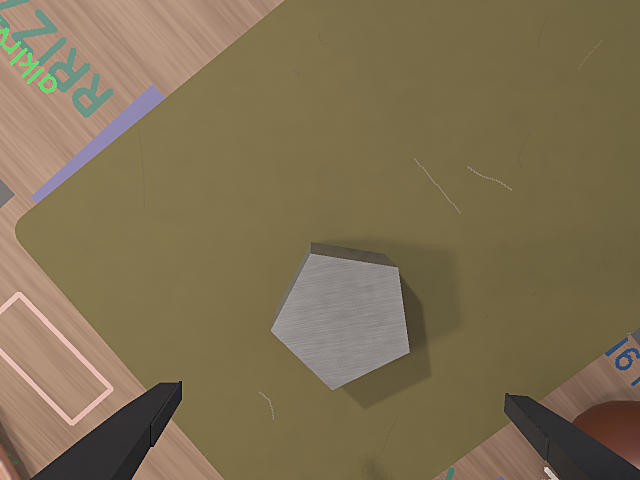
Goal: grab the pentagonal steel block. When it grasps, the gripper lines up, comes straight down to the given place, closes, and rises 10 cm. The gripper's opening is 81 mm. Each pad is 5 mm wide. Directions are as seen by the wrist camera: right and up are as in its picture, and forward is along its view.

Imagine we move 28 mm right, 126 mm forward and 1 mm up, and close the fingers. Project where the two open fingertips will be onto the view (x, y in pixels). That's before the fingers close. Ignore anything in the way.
(307, 313) and (469, 319)

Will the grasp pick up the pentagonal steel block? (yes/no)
no

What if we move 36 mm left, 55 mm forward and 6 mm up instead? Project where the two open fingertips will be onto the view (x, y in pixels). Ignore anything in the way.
(120, 327) and (348, 336)

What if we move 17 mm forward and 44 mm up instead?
(198, 215) and (483, 227)

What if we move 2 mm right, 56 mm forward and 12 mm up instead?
(229, 312) and (454, 321)
